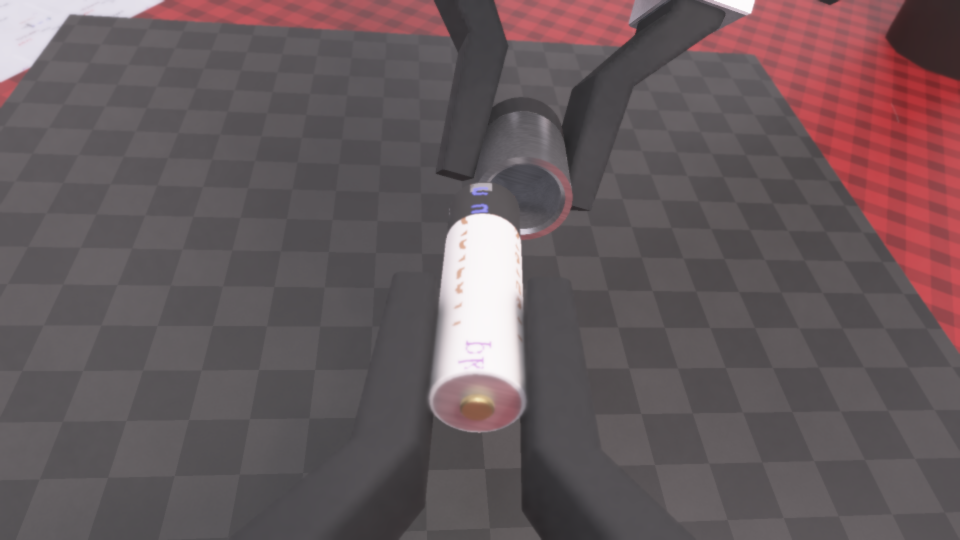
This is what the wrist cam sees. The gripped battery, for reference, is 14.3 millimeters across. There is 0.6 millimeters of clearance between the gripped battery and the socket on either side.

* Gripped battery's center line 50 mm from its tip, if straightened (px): (477, 403)
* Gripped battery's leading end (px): (484, 210)
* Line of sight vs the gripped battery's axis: 34°
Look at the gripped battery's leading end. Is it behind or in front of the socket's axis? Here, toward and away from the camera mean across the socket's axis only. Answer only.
Behind
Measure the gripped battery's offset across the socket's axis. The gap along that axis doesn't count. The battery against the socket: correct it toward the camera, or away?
toward the camera
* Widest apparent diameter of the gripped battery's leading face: 69 px
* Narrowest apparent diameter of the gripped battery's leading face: 58 px
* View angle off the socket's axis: 33°
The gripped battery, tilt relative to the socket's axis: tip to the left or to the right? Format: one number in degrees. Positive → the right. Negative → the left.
0
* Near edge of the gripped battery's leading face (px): (483, 180)
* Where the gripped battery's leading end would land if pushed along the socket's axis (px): (484, 207)
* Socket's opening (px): (523, 200)
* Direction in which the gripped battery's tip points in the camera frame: [0.03, -0.63, 0.77]
